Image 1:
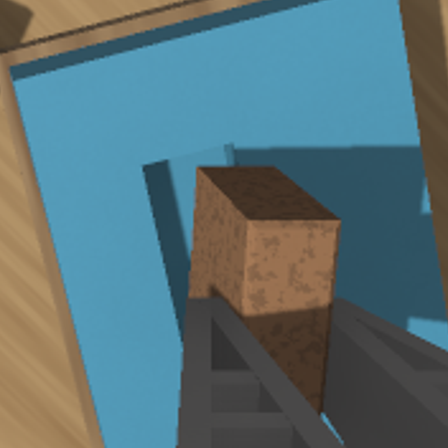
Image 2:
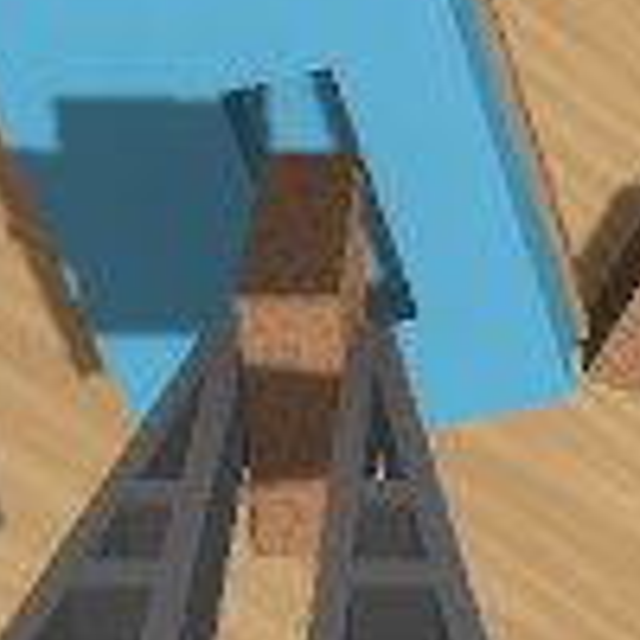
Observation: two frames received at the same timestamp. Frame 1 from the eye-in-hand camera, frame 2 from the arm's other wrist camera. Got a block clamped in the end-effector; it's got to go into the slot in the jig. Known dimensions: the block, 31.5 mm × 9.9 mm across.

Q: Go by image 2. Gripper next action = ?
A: Turn the block 14.8° counterclockwise, as seen from its rear end. Shift the block 1.6 mm toward the camera. Then guide it straight in.
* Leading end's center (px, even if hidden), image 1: [225, 278]
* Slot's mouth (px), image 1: [211, 268]
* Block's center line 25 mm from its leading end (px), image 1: [279, 351]
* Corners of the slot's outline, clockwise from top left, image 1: [141, 165], [233, 142], [278, 365], [191, 385]
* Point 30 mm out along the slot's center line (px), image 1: [270, 349]
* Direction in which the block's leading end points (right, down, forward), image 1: [0.00, -0.27, 0.96]
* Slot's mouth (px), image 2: [322, 209]
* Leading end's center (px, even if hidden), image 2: [318, 270]
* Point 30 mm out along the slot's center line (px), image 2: [295, 378]
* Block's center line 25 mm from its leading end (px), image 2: [295, 421]
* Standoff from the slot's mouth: 9.5 mm
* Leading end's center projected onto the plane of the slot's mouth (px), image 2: [326, 221]
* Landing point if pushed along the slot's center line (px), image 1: [209, 256]
